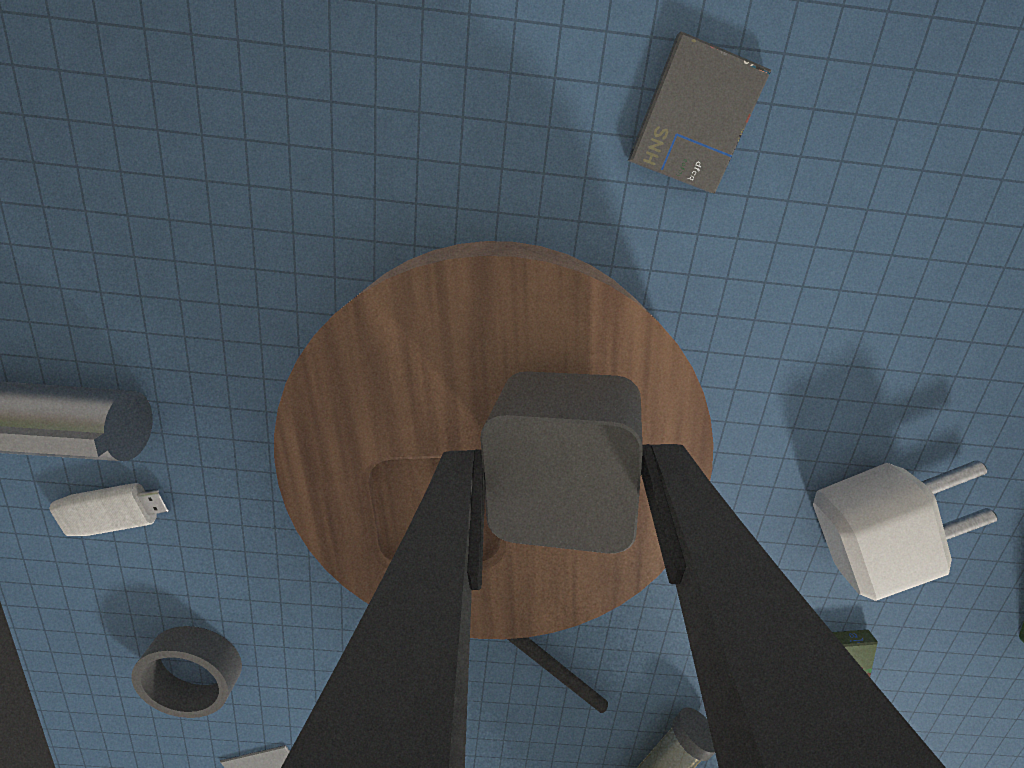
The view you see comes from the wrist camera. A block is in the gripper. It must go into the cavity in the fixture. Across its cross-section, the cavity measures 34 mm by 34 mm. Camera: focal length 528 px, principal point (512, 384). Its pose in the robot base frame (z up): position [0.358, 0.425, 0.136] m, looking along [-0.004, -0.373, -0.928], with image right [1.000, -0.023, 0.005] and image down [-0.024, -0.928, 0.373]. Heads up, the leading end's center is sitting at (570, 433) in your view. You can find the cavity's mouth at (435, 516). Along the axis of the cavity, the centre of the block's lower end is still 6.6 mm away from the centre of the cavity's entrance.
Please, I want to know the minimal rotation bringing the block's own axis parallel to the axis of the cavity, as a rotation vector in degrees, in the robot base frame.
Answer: [-3, 12, 0]

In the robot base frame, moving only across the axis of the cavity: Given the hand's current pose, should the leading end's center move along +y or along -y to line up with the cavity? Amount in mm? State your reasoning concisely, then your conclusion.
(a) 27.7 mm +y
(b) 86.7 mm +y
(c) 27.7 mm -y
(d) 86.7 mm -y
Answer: Move right ≈ -33.3 mm, along [1.00, -0.06, 0.00]
Move to the far side ≈ 29.7 mm, along [-0.06, -1.00, 0.00]
y: -33.3 × -0.06 + 29.7 × -1.0 = -27.7 mm
Final answer: c

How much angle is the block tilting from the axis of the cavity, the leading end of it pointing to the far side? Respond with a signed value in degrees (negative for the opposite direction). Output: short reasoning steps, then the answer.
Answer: Leading end at (570, 433)
20 mm back along its center line: (560, 481)
If it were straight, that would be at (581, 478)
The difference has a component of 5.3 px to the far side
At about 4.26 px/mm, that's 5.3 / 4.26 = 1.2 mm
Its tail end leans asin(1.2 / 20) = 3° that way, so its leading end points to the near side
Final answer: -3

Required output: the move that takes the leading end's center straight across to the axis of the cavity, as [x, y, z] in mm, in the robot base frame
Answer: [-35.1, -27.6, 0.0]

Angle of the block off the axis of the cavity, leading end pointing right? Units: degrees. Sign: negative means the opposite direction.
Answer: 12

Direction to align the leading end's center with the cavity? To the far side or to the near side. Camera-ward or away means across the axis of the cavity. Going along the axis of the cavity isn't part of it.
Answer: Far side

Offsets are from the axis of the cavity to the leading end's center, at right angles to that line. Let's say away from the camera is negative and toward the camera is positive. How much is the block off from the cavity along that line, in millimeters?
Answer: +29.7 mm

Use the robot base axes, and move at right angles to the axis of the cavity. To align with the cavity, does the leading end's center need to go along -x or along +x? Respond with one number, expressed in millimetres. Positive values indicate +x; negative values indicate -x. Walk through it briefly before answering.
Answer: Move right ≈ -33.3 mm, along [1.00, -0.06, 0.00]
Move to the far side ≈ 29.7 mm, along [-0.06, -1.00, 0.00]
x: -33.3 × 1.0 + 29.7 × -0.06 = -35.1 mm
Final answer: -35.1

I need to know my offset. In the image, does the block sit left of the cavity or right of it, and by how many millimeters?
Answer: Right of it, 33.3 mm

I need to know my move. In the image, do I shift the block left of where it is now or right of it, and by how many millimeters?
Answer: Left of it, 33.3 mm
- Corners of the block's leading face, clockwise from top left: (505, 371), (639, 377), (632, 491), (510, 480)
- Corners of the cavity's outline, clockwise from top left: (363, 463), (495, 459), (501, 565), (380, 569)
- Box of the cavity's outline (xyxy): [363, 459, 501, 569]
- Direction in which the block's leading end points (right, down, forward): [0.20, -0.41, 0.89]
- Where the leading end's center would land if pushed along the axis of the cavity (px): (567, 420)
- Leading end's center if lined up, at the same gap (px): (432, 532)
